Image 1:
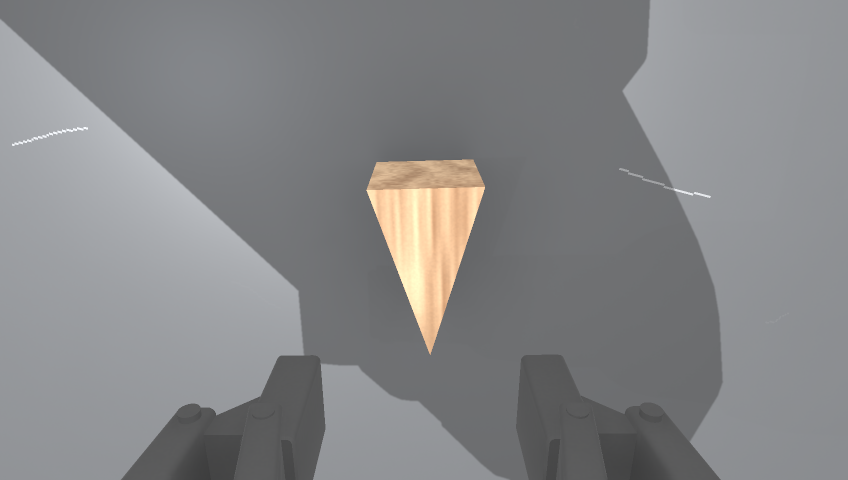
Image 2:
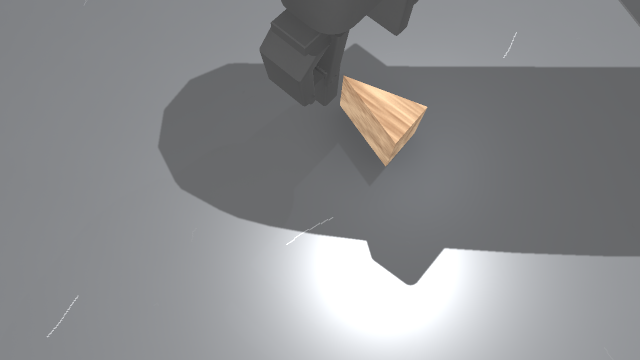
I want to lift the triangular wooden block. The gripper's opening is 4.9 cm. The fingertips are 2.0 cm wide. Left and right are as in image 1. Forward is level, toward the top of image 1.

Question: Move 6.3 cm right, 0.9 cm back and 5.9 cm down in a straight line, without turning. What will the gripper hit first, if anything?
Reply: The triangular wooden block
